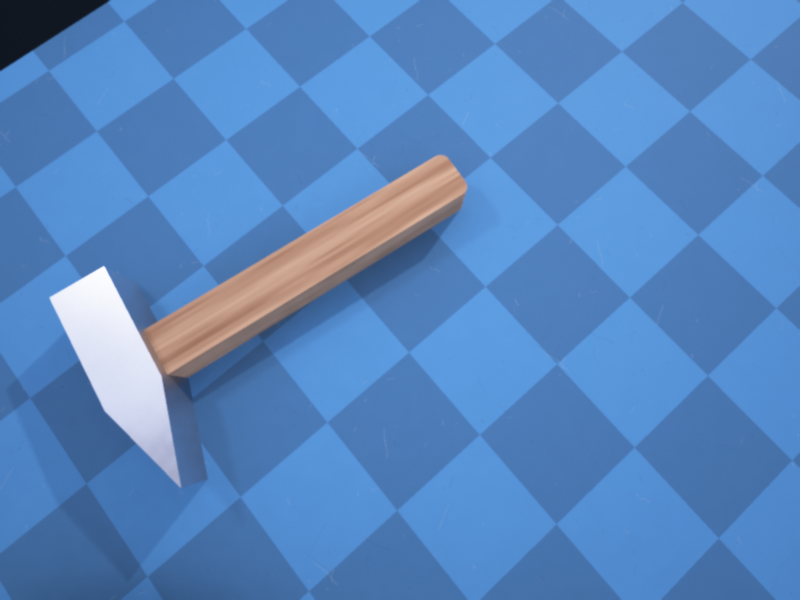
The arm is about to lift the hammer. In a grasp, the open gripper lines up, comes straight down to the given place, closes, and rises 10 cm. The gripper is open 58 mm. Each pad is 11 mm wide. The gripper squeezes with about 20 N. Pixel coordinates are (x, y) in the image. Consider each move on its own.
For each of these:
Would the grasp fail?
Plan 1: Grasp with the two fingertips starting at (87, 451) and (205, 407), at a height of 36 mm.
Yes
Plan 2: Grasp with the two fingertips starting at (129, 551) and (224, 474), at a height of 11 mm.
Yes
